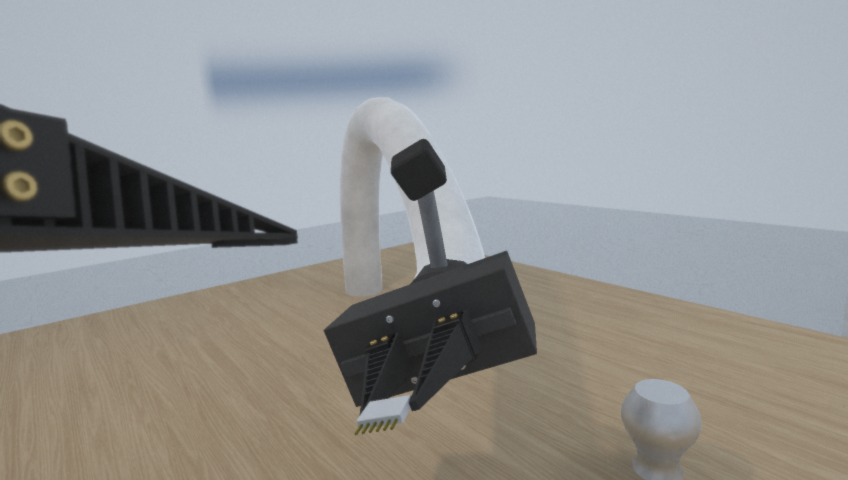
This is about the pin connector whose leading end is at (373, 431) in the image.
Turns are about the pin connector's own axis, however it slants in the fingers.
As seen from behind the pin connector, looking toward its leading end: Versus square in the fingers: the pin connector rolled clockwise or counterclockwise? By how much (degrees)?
6° counterclockwise
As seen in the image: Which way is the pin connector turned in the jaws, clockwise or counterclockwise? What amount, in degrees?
6° clockwise
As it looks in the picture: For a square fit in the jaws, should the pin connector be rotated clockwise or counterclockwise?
counterclockwise
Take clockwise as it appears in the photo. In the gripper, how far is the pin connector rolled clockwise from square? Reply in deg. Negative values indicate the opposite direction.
+6
